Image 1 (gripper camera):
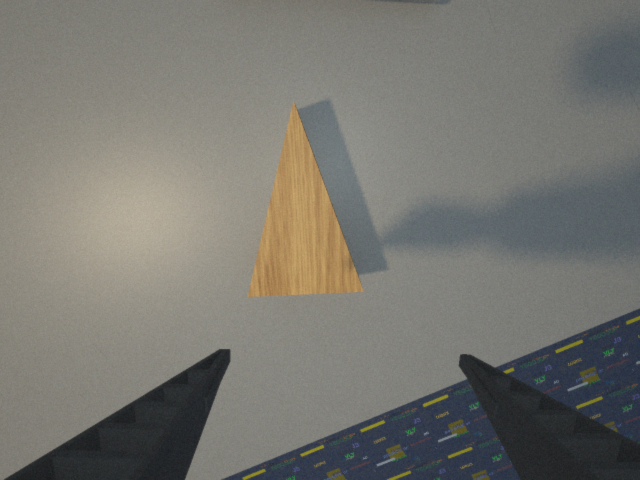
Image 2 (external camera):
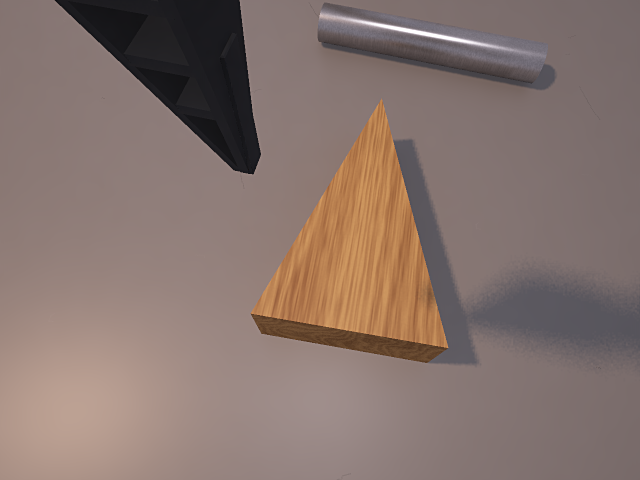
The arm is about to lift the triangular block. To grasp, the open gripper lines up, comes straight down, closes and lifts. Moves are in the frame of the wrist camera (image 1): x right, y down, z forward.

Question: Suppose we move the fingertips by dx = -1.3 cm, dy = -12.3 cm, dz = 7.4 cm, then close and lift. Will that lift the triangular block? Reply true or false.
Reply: false
